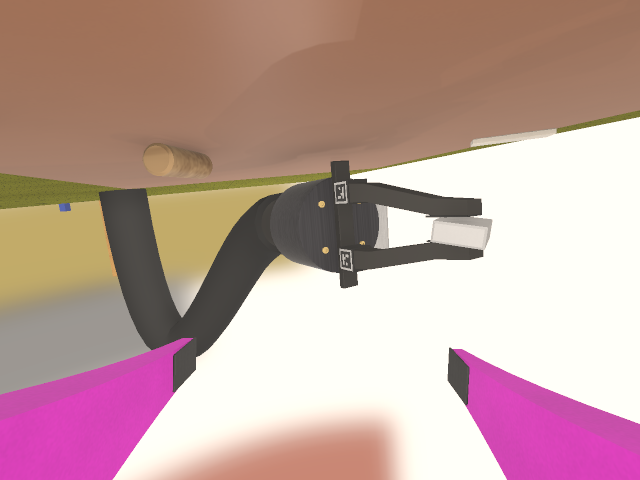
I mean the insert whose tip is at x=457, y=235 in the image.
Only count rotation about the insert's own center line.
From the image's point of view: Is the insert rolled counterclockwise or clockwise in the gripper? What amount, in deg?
clockwise, 9.9°
